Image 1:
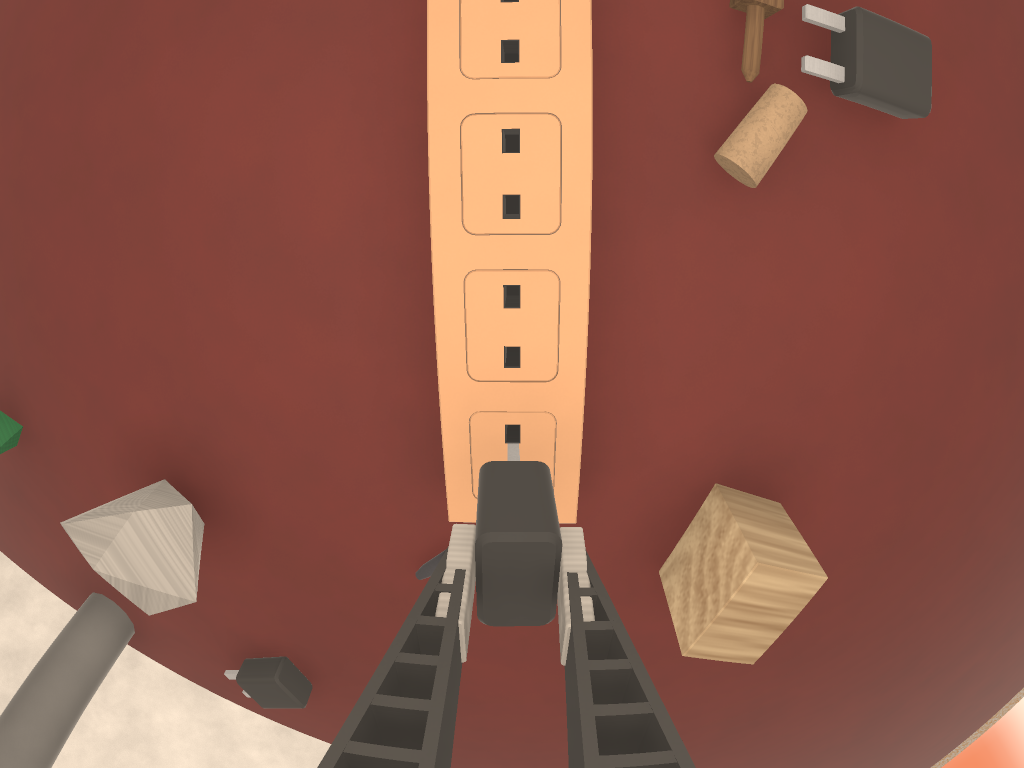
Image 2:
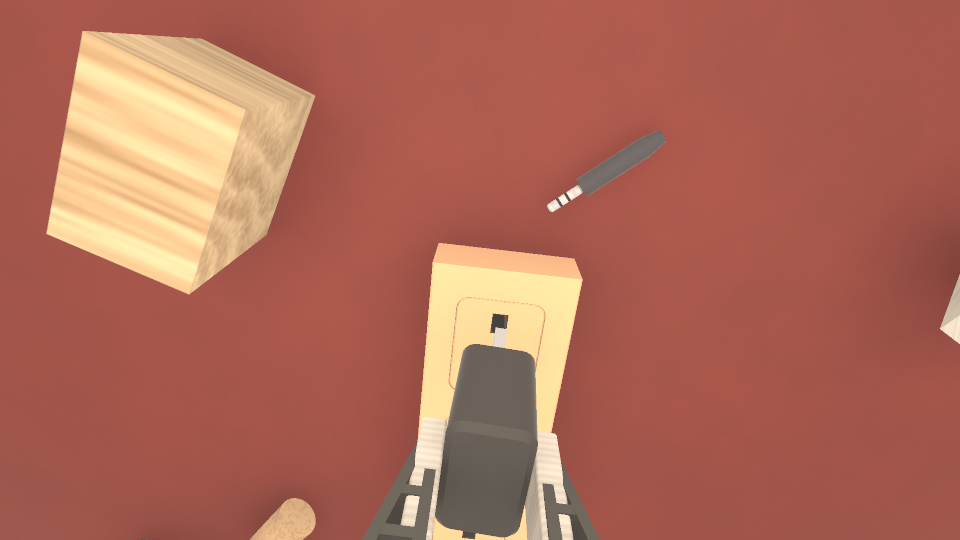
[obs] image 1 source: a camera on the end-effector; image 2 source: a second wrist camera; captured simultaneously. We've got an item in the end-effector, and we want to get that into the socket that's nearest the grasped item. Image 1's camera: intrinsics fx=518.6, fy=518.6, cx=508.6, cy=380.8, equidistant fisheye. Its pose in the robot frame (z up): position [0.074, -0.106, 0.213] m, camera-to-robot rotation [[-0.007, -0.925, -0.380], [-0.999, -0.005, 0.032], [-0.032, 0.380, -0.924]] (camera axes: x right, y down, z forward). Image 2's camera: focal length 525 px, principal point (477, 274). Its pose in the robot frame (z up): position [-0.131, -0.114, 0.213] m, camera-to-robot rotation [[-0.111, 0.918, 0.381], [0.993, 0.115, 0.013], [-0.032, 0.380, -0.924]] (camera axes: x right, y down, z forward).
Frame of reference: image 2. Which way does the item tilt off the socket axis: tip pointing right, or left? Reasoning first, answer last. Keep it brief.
Tip at (495, 361)
50 mm back along its center line: (486, 460)
If it were straight, that would be at (495, 459)
The difference has a component of 9.6 px left
At about 3.67 px/mm, that's 9.6 / 3.67 = 2.6 mm
Its rear end leans asin(2.6 / 50) = 3° that way, so its tip points right
Answer: right
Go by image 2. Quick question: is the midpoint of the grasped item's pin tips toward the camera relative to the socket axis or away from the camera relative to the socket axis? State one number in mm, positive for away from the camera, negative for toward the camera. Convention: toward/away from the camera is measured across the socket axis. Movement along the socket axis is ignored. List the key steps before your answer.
Image 2: tip at (495, 361), socket at (495, 349)
Image 1: tip at (512, 476), socket at (512, 458)
Let g be the gap along the axis, d the offset away from image 2's camera, and s the offset to the right in image 2
s ≈ 0.0 mm
In image 2 it looks 4.3 mm out along the axis: 0.51 g + 0.86 d = 4.3
In image 1 it looks 6.4 mm out along the axis: 0.51 g - 0.84 d + 0.15 s = 6.4
Solving: g = 10.5 mm, d = -1.2 mm
Answer: -1.2
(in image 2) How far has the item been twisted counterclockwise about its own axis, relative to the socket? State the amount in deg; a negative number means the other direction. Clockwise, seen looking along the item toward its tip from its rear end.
-1
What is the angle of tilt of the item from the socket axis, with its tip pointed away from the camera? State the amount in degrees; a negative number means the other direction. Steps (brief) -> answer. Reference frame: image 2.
If it were straight, the item would be seen about 32° from end-on
It's seen about 32° from end-on
Its rear end leans 32 - 32 = 0°
Answer: 0
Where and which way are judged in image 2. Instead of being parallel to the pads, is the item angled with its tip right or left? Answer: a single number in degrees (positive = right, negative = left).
+3
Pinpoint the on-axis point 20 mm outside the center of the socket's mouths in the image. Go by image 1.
(511, 487)
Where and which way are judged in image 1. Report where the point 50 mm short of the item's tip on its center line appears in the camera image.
(516, 565)
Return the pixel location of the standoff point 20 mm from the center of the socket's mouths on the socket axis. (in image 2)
(495, 379)
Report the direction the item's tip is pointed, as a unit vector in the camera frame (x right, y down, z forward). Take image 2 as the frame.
[0.08, -0.39, 0.92]
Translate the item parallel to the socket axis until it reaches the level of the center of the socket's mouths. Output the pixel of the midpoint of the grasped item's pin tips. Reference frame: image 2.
(495, 346)
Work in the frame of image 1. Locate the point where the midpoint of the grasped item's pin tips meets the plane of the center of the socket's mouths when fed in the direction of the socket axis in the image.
(513, 461)
